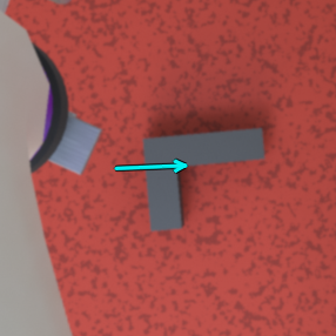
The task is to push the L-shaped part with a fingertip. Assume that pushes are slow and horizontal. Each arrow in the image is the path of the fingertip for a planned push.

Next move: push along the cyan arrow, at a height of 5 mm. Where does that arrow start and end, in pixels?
From (116, 168) to (184, 165)

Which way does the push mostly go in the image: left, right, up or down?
right

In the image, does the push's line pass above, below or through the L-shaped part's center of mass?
Through it

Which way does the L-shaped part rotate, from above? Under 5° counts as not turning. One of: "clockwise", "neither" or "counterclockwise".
neither
